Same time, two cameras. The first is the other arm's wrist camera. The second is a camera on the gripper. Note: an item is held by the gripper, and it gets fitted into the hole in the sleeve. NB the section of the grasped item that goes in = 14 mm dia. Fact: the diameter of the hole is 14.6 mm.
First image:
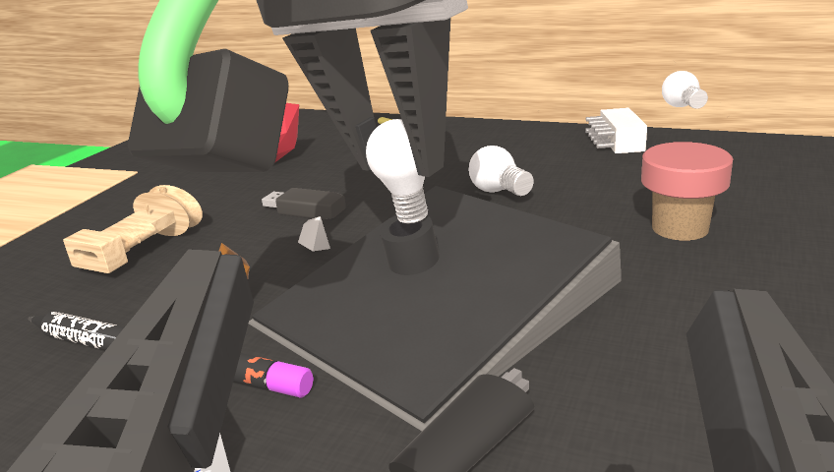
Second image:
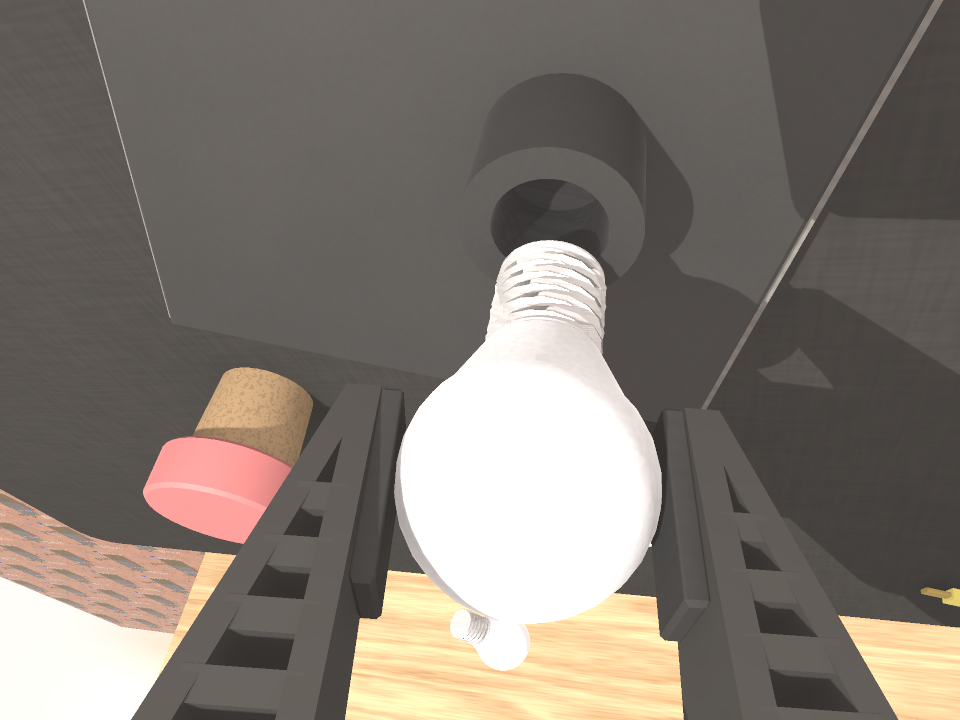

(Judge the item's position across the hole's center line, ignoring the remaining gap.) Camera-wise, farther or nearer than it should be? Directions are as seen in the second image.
Farther
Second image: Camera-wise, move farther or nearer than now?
Nearer
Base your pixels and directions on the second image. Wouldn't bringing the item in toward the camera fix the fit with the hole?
Yes
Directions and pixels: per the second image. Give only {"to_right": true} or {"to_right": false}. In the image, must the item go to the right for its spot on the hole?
{"to_right": false}
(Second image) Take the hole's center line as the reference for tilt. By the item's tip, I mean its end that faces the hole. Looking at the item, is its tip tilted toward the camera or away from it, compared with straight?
toward
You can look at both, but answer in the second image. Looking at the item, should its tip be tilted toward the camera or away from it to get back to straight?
away
